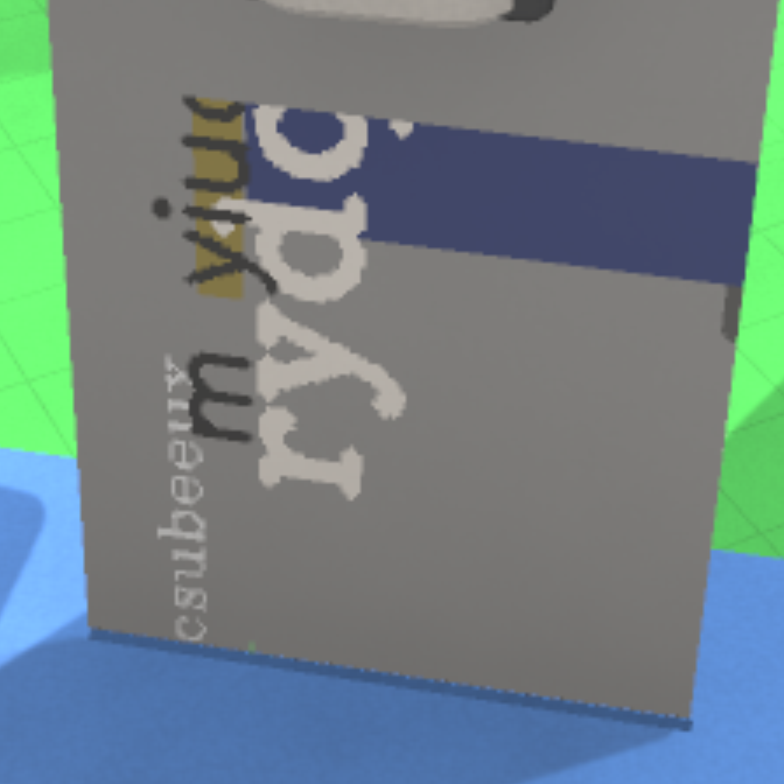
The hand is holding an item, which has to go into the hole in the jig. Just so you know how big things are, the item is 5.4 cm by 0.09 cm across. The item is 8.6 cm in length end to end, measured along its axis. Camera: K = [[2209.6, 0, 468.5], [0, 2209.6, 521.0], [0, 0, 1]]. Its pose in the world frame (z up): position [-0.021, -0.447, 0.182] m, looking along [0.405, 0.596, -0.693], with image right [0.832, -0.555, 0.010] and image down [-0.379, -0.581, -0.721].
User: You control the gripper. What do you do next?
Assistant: Tilt the item's rear end 2° to the left and 10° nearer to the camera, pivoting on its lower end. Then guide it straight in.
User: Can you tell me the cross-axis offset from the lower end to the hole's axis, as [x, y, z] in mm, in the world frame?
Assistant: [0.0, 0.0, 0.0]
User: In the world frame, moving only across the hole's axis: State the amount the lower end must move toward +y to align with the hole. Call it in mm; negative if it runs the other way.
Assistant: 0.0
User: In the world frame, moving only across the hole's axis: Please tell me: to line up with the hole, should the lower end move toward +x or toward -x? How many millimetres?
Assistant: 0.0 mm
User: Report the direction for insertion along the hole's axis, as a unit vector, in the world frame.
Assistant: [0.00, 0.00, -1.00]
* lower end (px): [384, 670]
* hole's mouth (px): [384, 679]
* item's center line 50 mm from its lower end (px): [398, 143]
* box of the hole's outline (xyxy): [96, 629, 682, 730]
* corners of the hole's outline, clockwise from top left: [101, 629], [682, 718], [680, 730], [96, 640]
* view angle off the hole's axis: 42°
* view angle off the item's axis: 52°
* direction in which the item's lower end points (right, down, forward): [-0.04, 0.83, 0.55]
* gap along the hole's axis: 1.1 mm
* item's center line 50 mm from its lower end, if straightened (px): [372, 204]
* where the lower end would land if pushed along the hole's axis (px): [384, 679]
